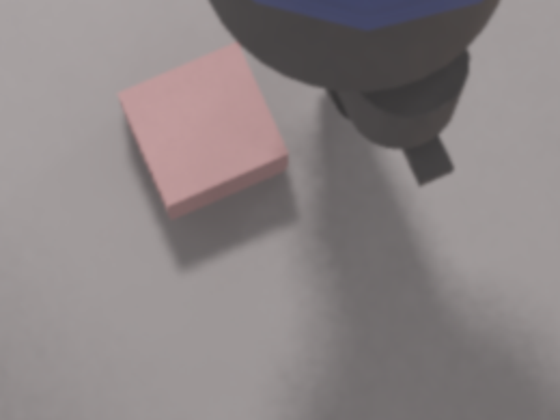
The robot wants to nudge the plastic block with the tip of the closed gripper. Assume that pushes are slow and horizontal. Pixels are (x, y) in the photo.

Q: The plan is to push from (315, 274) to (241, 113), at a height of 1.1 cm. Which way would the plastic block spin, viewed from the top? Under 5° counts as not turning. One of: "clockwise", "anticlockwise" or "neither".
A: anticlockwise

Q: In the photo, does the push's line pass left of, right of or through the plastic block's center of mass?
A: Right of it

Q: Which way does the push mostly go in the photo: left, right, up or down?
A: up
